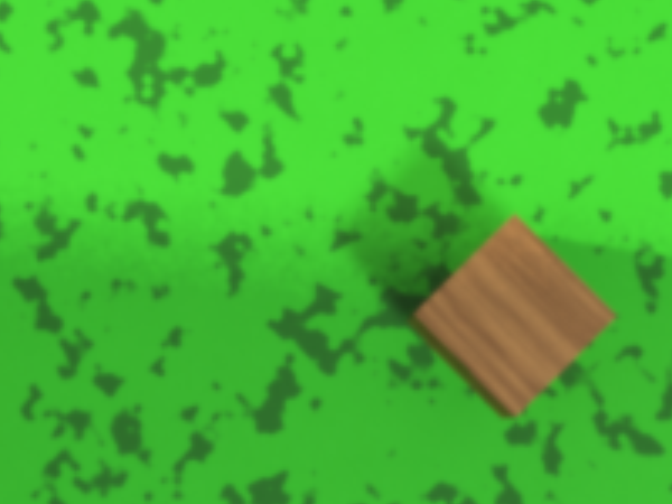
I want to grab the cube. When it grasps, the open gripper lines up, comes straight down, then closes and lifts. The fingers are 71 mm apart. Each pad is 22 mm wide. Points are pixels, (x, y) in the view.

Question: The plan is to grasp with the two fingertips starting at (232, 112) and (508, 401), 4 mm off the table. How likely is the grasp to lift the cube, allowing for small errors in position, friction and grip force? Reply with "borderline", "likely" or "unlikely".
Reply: borderline
